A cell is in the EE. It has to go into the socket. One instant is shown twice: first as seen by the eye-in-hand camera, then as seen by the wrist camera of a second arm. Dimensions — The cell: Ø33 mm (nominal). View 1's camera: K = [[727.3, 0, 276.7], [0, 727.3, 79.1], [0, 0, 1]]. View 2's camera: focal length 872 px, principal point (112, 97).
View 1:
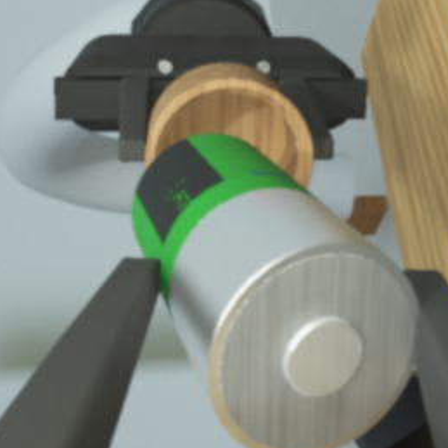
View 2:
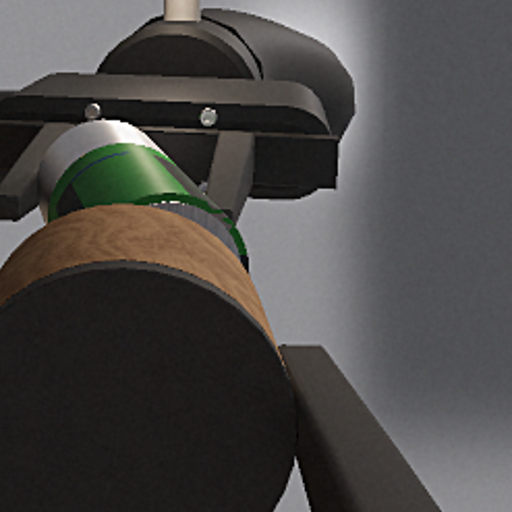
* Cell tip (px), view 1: (207, 206)
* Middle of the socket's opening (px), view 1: (230, 162)
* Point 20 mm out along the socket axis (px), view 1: (238, 189)
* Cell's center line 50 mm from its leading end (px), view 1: (292, 316)
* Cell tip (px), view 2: (163, 280)
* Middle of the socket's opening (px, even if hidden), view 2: (122, 340)
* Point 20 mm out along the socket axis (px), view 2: (123, 287)
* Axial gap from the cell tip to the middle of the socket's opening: 26.6 mm
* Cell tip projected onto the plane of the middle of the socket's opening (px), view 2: (170, 349)
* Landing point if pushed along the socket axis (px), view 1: (202, 167)

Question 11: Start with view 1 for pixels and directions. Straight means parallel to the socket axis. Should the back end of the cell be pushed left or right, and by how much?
Left, 12°

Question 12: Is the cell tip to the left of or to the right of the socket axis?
Left

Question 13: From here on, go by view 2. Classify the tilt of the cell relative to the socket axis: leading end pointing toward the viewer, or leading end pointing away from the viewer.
Away
